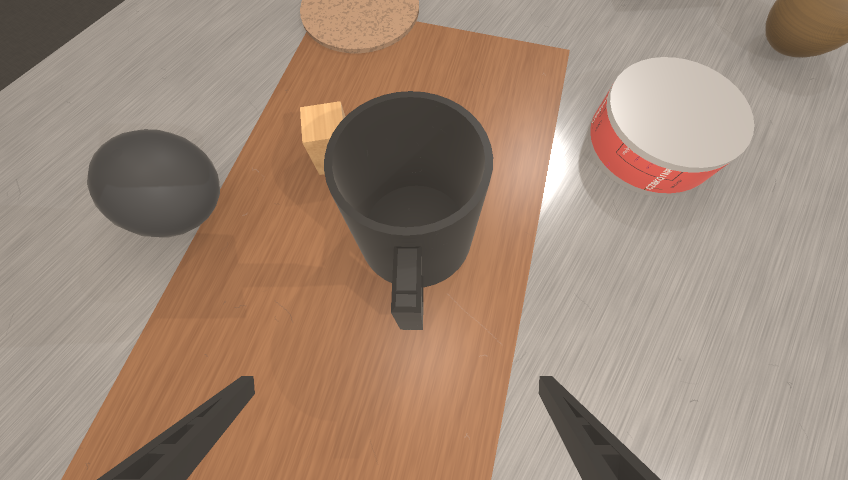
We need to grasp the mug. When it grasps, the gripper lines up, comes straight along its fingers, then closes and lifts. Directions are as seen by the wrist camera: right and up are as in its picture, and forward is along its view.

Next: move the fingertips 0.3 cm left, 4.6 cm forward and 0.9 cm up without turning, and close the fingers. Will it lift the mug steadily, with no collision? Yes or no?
No

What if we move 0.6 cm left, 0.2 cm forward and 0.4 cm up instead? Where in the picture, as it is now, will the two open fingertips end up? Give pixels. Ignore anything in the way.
(236, 370) and (517, 370)

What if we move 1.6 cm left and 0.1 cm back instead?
(198, 388) and (486, 388)

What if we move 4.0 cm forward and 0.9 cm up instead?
(300, 323) and (507, 322)
